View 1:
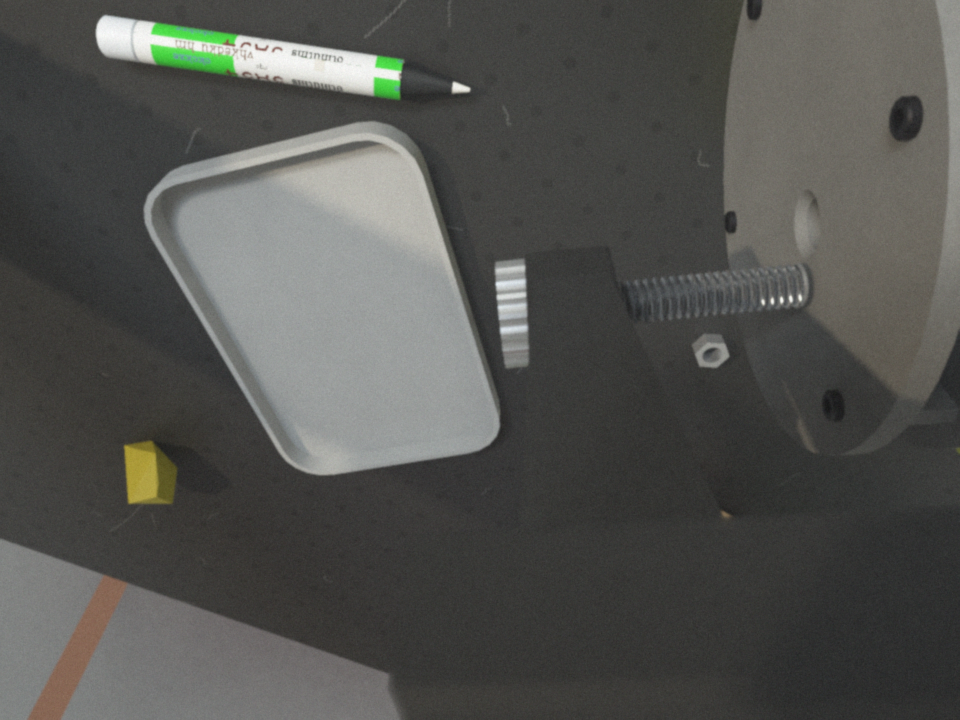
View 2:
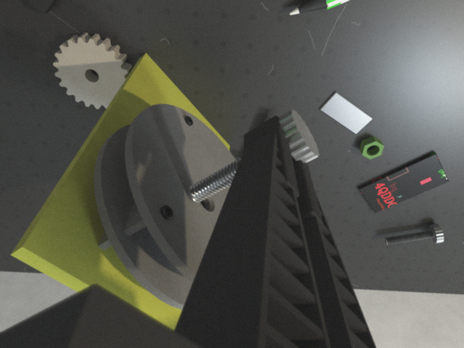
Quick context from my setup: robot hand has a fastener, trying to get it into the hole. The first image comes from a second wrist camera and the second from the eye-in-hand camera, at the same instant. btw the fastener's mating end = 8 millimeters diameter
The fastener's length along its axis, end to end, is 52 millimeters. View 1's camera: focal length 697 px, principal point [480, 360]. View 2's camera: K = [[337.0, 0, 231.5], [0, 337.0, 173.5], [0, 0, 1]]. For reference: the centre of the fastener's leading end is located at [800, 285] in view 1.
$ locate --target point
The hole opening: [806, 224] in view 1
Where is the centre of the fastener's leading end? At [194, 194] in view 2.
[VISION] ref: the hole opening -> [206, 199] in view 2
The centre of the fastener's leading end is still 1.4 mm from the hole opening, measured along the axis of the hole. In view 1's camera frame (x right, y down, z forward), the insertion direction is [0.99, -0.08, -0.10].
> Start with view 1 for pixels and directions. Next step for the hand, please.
Move the fastener 10.3 mm toward the top of the picture. Then guide it straight in.
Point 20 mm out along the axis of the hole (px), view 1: [687, 235]
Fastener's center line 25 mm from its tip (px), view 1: [654, 299]
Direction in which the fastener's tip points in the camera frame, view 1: [0.99, -0.09, -0.07]
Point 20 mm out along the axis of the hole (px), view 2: [243, 179]
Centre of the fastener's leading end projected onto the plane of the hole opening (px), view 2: [192, 195]
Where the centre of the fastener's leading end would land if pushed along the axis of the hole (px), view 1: [808, 284]
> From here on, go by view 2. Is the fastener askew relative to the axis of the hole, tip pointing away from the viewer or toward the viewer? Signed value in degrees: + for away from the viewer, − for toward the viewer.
1.4
